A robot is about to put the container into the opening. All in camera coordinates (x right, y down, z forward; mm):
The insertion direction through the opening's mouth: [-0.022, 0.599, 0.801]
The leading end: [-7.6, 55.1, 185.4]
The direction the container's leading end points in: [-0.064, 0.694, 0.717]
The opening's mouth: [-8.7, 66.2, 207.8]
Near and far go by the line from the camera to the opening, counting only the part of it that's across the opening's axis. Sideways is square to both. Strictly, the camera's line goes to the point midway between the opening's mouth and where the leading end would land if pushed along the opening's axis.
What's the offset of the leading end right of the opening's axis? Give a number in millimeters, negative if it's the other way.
0.3
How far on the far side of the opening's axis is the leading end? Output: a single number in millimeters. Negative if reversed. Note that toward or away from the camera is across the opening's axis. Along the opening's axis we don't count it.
-4.6
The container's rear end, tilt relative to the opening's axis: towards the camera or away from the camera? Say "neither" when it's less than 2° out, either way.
Away
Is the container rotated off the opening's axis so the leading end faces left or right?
Left
